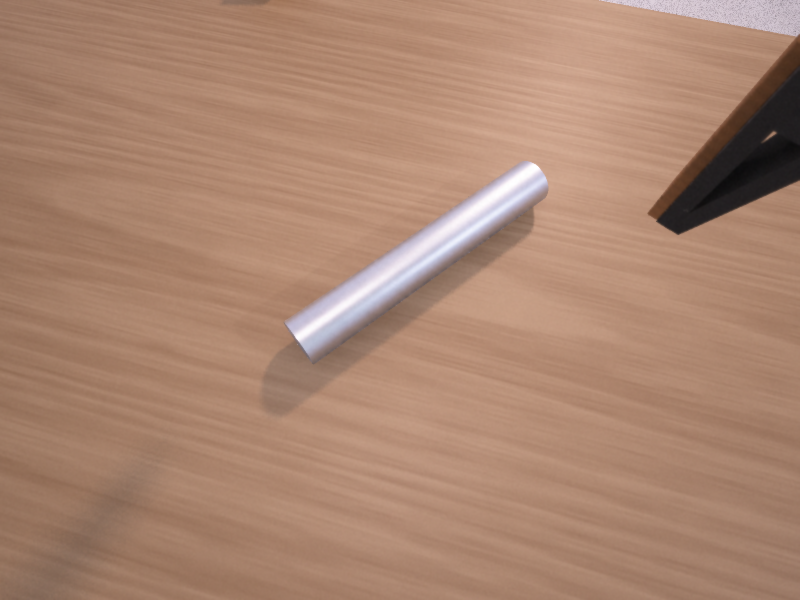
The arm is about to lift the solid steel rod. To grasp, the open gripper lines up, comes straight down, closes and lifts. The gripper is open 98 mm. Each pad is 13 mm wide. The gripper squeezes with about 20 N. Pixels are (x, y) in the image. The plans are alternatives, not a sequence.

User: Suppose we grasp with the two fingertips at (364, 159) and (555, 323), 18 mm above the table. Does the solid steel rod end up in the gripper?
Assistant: No

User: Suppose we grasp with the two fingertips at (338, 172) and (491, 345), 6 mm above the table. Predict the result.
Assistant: It's held firmly, and lifts cleanly.

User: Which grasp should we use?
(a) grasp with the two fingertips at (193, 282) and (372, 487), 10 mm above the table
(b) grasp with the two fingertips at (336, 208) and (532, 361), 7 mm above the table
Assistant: (b)

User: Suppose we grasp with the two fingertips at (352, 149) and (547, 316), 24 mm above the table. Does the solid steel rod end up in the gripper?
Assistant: No

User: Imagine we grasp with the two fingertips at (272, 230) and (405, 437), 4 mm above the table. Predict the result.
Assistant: It's held firmly, and lifts cleanly.

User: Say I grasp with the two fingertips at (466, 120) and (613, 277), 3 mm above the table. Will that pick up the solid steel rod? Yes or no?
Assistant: Yes

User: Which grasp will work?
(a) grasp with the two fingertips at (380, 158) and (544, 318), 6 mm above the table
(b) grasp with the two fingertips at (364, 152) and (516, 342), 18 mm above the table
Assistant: (a)

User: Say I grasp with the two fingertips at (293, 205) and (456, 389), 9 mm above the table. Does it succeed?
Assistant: Yes.
